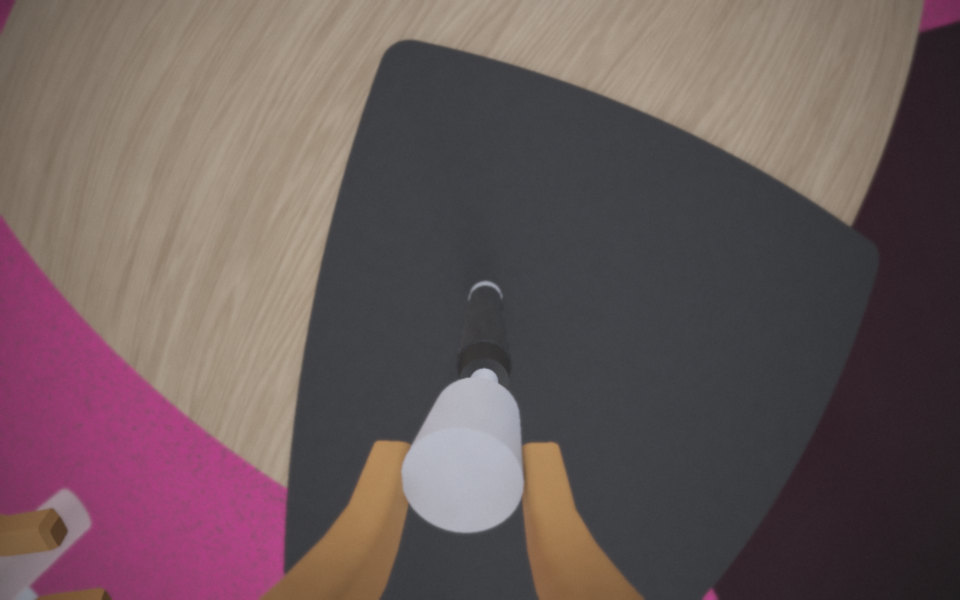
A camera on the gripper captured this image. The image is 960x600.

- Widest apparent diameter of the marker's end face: 18 px
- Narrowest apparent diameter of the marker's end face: 16 px
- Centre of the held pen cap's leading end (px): (476, 418)
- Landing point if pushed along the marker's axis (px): (477, 394)
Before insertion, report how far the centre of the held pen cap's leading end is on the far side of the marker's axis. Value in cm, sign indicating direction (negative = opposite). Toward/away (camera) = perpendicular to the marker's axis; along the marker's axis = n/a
0.0
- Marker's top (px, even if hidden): (483, 393)
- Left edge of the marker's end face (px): (475, 392)
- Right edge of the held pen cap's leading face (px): (519, 420)
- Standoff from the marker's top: 1.2 cm
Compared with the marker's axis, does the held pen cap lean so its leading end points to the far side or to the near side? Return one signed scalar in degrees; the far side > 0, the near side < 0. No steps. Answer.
8
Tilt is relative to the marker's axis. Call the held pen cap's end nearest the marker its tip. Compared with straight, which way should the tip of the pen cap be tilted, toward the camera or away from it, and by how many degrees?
Toward the camera, 8°
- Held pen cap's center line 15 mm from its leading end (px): (469, 446)
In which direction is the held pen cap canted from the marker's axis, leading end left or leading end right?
Right
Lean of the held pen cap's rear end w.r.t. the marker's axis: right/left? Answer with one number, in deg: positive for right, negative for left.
-3
